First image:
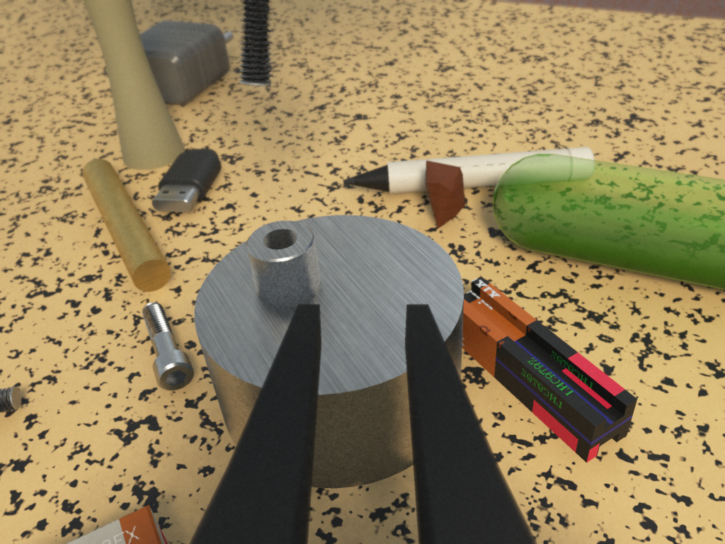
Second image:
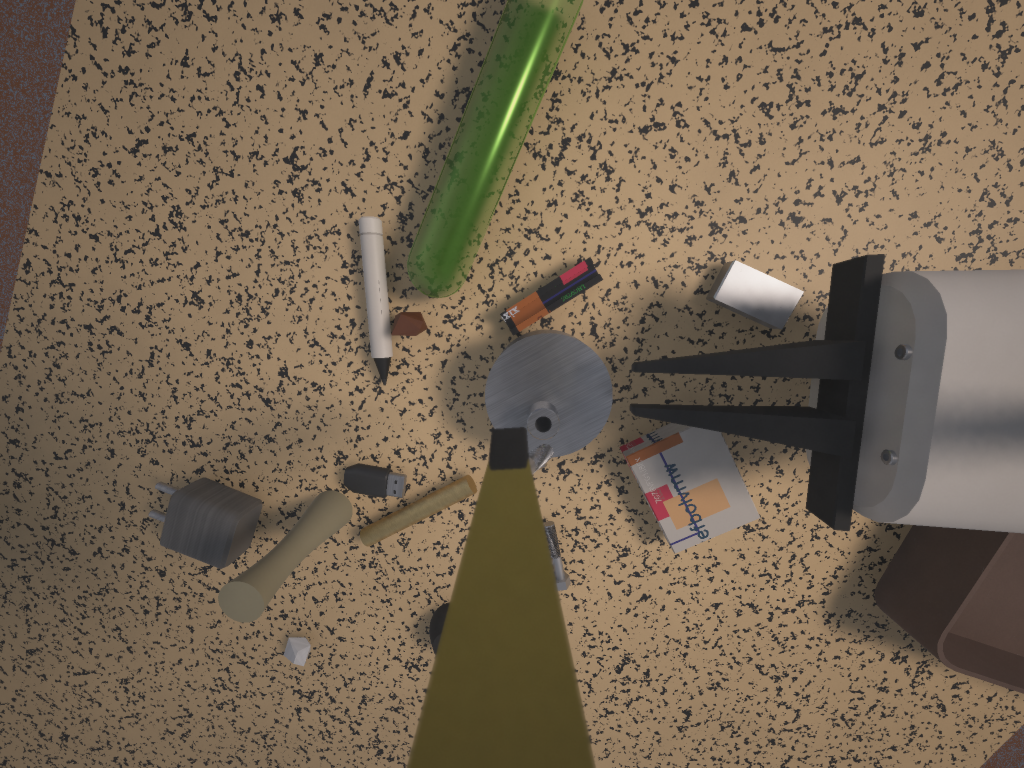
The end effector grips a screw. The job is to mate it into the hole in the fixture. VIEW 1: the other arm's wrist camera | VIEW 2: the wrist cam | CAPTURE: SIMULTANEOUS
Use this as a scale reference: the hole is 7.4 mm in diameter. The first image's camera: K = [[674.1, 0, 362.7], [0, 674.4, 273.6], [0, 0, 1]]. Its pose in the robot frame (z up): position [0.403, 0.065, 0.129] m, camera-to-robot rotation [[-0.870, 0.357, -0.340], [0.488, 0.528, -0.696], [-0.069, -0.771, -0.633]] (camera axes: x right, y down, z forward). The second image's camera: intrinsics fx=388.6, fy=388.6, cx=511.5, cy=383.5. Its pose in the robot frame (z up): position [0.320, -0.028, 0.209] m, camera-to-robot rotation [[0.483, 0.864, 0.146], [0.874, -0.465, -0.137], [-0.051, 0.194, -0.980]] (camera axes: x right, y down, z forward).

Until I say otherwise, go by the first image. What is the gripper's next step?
Tilt the screw's rear end 11° to the left and 16° nearer to the camera, pivoting on its tip. Shift the screw 0.7 mm to the left. Then push it straight in.
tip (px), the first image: [255, 84]
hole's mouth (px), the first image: [280, 239]
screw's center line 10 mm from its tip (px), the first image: [256, 25]
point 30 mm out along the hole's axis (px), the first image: [256, 109]
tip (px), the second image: [545, 451]
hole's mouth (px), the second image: [543, 424]
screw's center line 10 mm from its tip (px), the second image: [537, 458]
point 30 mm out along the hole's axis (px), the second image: [545, 448]
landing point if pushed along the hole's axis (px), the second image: [542, 423]
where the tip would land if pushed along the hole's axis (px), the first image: [283, 238]
